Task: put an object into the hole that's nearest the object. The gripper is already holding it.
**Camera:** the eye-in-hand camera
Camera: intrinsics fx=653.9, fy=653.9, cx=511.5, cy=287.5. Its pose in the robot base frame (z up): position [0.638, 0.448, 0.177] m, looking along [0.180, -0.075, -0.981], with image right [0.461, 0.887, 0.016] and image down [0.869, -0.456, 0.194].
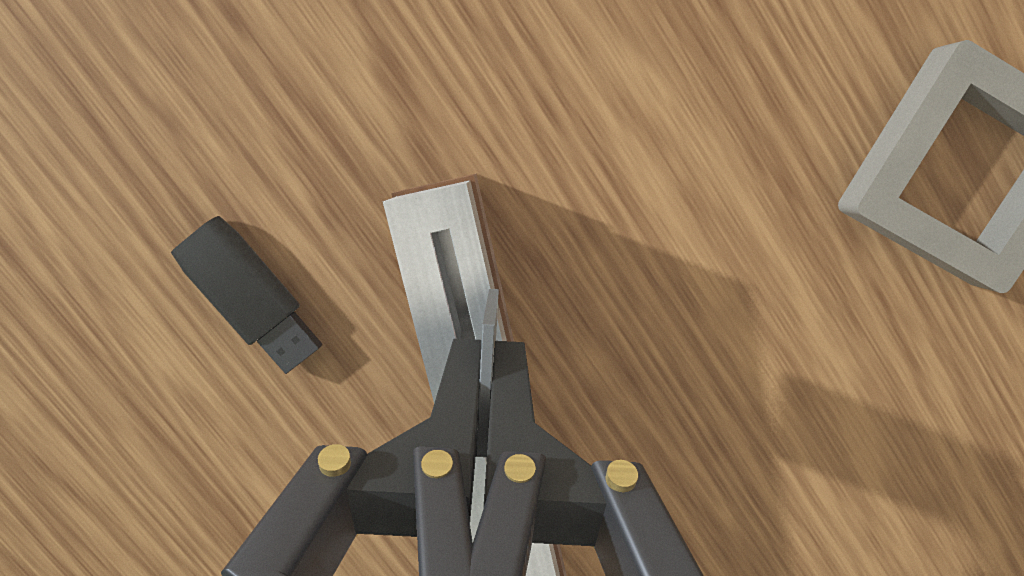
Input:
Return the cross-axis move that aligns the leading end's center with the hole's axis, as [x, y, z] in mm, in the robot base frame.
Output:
[-13.9, -1.9, 0.0]
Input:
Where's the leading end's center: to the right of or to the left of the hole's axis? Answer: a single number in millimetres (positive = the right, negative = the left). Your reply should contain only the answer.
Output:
8
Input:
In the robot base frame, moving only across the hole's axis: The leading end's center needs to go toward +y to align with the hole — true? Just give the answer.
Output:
no
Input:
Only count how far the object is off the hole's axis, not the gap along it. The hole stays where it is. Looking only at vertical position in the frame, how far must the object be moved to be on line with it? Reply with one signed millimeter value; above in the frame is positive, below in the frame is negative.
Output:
+11 mm
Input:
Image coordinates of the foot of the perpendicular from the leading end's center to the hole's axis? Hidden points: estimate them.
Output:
(453, 291)
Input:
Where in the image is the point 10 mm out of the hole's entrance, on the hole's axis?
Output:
(450, 298)
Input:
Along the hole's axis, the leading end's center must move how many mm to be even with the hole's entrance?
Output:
Unclear when looking along the axis: roughly 0 to 9 mm. A look from the side would help.
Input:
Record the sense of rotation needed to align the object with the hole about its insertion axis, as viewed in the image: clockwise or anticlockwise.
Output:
anticlockwise
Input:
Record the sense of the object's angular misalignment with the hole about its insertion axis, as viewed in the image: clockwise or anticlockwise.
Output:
clockwise
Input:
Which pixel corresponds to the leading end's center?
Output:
(491, 342)
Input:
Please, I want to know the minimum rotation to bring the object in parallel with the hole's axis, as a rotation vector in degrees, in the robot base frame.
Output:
[-1, 1, 0]
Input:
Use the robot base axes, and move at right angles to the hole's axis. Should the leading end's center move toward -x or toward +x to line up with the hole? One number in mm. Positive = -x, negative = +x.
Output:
14
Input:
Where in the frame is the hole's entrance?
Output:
(453, 289)
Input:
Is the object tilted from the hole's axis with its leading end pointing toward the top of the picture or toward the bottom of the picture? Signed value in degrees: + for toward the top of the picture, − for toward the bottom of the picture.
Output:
0
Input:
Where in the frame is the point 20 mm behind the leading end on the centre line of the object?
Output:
(487, 370)
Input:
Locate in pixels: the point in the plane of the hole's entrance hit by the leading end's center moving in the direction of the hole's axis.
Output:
(491, 339)
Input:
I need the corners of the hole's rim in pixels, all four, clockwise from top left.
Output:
(430, 233), (449, 229), (476, 342), (458, 346)
